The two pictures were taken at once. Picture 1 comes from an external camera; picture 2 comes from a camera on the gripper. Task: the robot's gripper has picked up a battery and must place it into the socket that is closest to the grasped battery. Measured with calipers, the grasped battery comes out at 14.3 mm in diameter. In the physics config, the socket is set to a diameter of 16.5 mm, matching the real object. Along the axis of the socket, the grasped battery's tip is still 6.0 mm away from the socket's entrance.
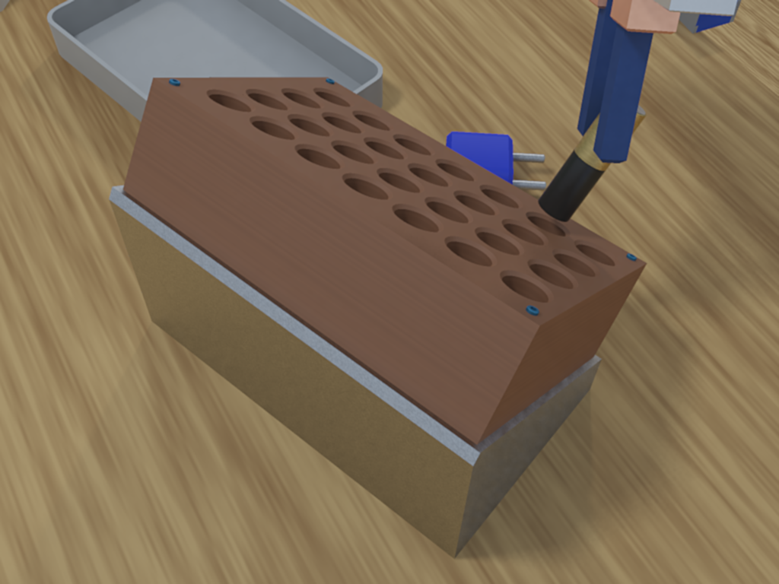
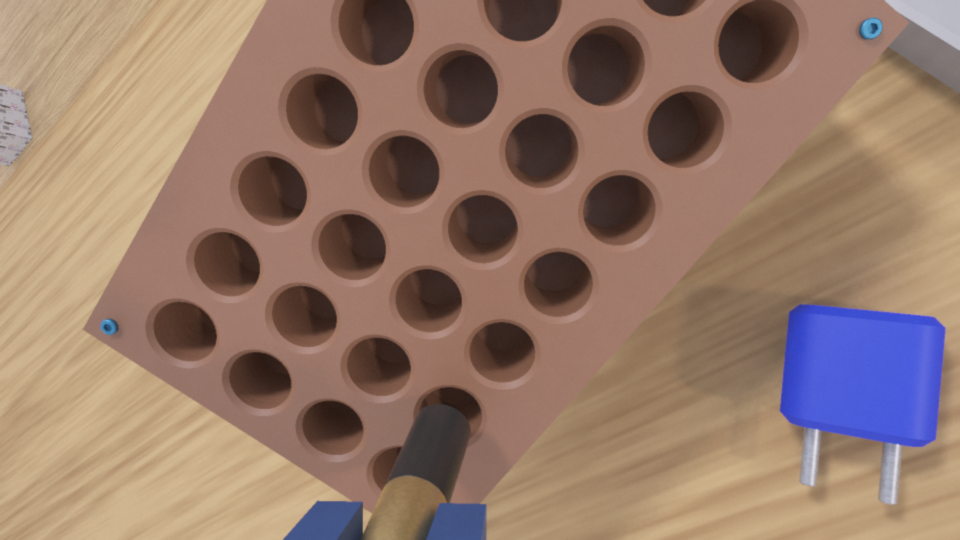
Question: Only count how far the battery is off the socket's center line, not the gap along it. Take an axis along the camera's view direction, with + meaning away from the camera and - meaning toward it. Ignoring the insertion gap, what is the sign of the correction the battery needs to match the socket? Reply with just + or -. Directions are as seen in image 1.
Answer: +

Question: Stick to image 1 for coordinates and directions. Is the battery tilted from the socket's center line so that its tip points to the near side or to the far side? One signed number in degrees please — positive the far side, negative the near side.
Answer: 4

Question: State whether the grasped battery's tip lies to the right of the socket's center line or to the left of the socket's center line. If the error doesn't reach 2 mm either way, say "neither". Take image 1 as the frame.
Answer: neither

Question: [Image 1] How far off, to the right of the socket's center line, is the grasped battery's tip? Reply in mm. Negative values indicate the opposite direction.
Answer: -1
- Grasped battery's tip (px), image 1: (553,210)
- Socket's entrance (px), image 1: (548,223)
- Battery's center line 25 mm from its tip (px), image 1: (590,159)
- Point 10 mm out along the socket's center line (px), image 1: (559,201)
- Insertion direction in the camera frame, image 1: [-0.36, 0.83, 0.42]
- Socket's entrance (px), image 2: (449,418)
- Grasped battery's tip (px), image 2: (442,427)
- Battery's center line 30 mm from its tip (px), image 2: (407,521)
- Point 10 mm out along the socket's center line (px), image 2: (445,439)
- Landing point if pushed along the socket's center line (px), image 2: (445,414)
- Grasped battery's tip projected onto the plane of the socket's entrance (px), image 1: (546,224)

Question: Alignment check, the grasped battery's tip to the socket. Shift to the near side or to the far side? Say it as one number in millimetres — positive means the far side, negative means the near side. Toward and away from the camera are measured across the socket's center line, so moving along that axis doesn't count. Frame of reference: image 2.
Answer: 1
